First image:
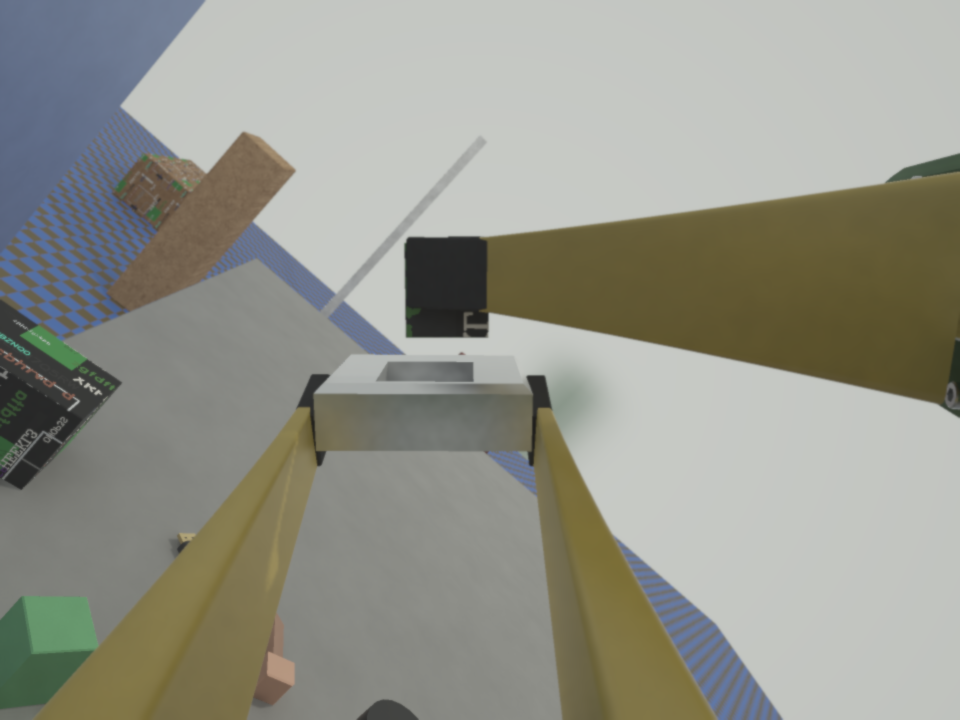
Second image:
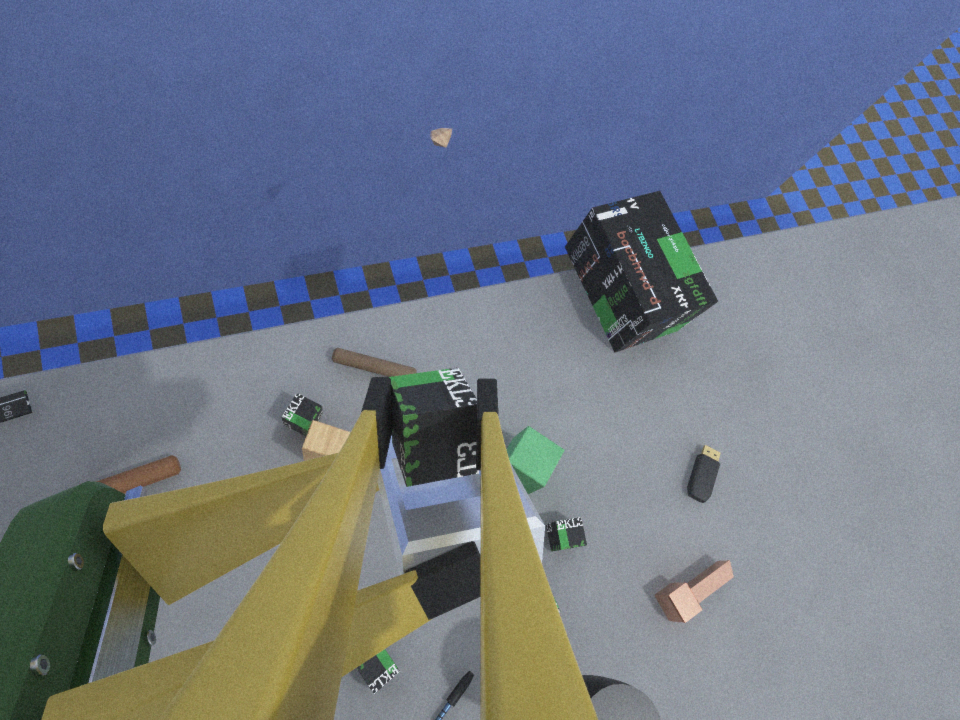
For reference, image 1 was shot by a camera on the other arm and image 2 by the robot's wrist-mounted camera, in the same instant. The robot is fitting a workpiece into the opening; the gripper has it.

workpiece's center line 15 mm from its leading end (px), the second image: (433, 412)
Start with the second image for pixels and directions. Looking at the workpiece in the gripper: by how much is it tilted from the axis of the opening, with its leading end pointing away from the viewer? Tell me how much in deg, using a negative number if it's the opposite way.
0
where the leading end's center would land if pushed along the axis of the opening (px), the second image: (434, 488)
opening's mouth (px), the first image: (427, 370)
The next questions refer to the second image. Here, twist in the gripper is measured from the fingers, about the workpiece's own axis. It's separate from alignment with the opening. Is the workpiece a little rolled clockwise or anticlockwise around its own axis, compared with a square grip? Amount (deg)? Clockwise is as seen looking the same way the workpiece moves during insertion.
18° anticlockwise
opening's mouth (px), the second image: (438, 475)
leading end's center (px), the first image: (447, 331)
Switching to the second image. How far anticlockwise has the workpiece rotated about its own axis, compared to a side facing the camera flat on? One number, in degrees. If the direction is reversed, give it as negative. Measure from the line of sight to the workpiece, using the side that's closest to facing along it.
13
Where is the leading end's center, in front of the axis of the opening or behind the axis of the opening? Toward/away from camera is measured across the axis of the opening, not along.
in front
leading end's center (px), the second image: (434, 458)
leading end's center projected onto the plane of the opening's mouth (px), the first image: (448, 372)
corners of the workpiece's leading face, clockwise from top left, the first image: (411, 325), (485, 325), (488, 338), (405, 338)
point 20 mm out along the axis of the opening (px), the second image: (437, 417)
